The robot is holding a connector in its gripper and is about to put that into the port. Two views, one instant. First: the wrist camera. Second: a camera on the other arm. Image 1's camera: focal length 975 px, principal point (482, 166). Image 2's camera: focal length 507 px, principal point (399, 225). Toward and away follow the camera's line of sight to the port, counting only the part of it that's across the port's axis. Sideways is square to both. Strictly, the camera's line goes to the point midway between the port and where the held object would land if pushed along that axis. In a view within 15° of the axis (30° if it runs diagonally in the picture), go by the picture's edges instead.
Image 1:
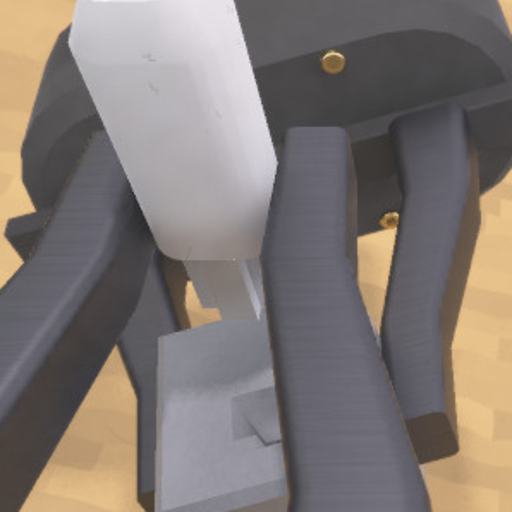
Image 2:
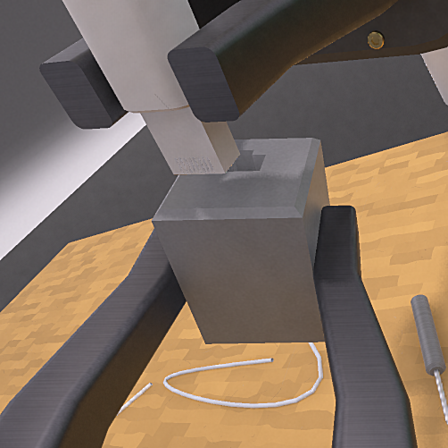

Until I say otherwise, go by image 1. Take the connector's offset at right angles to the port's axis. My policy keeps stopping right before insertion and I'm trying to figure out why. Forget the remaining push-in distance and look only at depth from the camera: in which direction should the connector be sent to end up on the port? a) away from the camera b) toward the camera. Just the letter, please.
b
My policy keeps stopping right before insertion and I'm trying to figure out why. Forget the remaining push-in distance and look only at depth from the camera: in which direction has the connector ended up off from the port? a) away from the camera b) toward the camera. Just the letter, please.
a
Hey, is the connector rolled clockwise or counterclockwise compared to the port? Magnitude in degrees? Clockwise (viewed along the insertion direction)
12 degrees clockwise
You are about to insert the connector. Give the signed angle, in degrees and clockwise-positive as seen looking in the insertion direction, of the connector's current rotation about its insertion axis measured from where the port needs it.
+12°
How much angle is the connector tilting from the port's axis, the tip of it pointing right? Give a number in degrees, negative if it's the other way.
-8
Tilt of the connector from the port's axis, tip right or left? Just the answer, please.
Left
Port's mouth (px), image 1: (273, 407)
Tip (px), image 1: (247, 289)
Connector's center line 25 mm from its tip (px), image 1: (206, 172)
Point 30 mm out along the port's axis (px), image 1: (188, 289)
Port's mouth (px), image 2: (237, 163)
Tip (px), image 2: (207, 165)
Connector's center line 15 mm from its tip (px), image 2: (173, 95)
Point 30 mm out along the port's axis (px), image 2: (201, 31)
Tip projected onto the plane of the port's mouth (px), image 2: (219, 201)
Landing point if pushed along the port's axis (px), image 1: (268, 322)
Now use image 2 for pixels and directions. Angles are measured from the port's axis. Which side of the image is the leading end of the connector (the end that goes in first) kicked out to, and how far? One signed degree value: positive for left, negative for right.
-8°
